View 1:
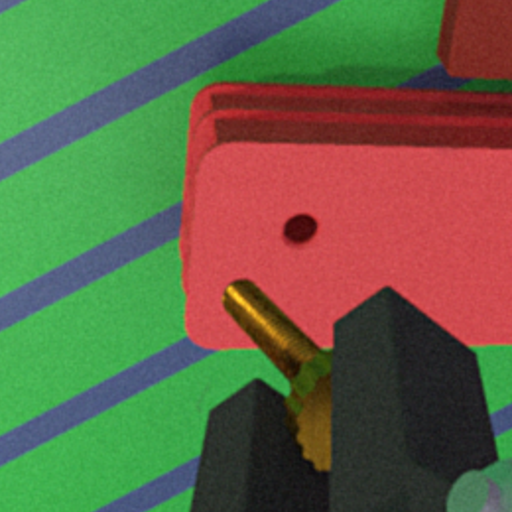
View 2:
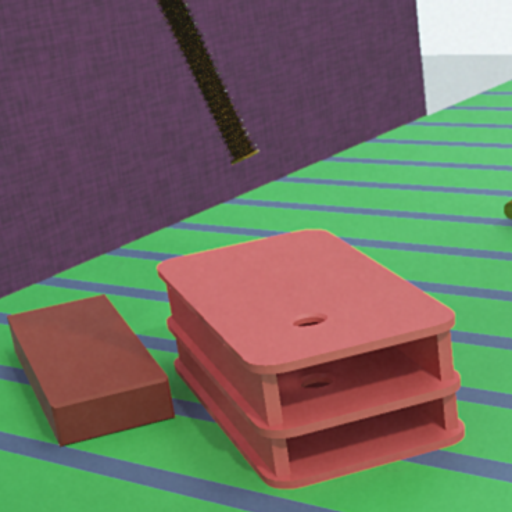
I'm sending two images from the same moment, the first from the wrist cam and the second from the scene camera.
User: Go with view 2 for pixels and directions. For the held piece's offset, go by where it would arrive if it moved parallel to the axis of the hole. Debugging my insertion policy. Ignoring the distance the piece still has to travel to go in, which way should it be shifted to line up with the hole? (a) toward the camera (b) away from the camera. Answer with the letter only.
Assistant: b

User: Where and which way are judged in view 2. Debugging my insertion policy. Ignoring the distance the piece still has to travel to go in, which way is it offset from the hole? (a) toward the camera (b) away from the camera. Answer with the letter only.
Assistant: a

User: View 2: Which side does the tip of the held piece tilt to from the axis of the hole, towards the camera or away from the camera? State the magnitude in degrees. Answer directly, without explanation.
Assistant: 9 degrees towards

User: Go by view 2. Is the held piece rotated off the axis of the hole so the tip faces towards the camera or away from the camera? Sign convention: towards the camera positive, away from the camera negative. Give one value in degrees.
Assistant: 9

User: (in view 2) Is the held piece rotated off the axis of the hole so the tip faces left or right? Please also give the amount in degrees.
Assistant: 17 degrees right

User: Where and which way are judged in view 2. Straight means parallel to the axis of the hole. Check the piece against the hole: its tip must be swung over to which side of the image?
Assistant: Left
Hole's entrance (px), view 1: (301, 231)
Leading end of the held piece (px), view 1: (239, 296)
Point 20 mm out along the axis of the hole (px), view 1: (318, 293)
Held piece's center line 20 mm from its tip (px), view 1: (289, 348)
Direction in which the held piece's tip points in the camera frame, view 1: [-0.43, -0.12, 0.90]
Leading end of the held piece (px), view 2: (245, 158)
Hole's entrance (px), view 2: (308, 319)
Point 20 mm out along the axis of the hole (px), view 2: (295, 227)
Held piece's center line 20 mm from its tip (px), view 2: (196, 55)
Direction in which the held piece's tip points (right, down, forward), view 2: [0.41, 0.87, 0.26]
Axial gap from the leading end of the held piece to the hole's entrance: 39.5 mm
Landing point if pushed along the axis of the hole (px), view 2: (274, 357)
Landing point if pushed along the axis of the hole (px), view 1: (220, 168)

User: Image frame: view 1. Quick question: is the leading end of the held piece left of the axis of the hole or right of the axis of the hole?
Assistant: Left

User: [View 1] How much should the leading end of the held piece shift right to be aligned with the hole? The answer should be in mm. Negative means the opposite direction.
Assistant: 12.3
